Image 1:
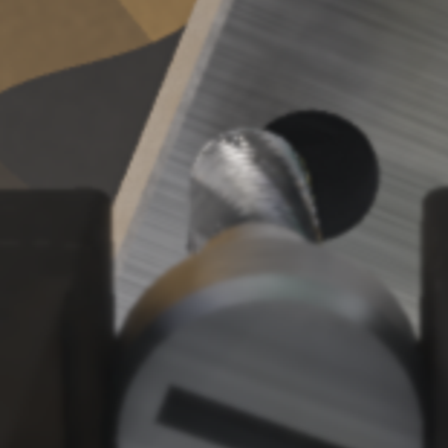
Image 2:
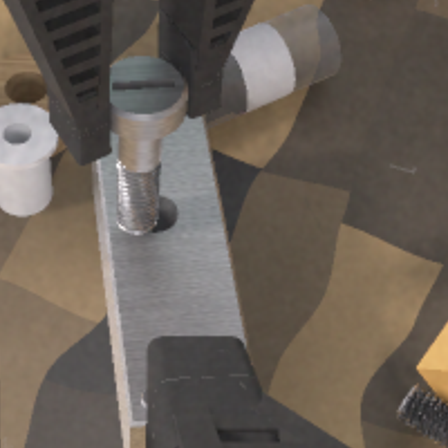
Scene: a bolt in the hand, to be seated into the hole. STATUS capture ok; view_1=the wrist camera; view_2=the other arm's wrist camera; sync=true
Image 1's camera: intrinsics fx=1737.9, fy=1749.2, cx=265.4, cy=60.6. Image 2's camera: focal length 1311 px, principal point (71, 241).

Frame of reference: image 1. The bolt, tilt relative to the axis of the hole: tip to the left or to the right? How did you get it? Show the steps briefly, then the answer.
Tip at (248, 185)
30 mm back along its center line: (261, 335)
If it were straight, that would be at (244, 336)
The difference has a component of 16.9 px to the right
At about 15.65 px/mm, that's 16.9 / 15.65 = 1.1 mm
Its tail end leans asin(1.1 / 30) = 2° that way, so its tip points to the left
=> Left

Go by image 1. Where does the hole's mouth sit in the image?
(310, 176)

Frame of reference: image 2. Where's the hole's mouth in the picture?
(154, 213)

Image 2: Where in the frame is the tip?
(136, 219)

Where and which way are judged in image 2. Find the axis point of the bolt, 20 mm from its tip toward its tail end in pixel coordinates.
(139, 162)

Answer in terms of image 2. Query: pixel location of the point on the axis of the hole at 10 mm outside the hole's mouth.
(155, 186)

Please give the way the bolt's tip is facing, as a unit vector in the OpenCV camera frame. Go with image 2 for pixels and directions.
[0.01, 0.61, 0.79]

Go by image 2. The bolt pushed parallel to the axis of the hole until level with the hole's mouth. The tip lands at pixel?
(136, 222)

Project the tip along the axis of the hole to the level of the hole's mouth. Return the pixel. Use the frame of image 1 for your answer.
(248, 180)
